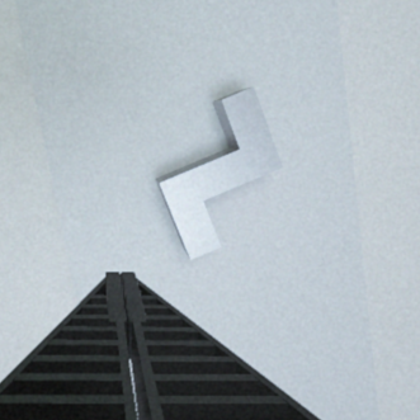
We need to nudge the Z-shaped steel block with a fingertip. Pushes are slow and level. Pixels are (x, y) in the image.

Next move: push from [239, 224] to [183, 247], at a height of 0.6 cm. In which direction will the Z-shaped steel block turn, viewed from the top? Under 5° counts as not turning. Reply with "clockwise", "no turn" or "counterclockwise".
clockwise
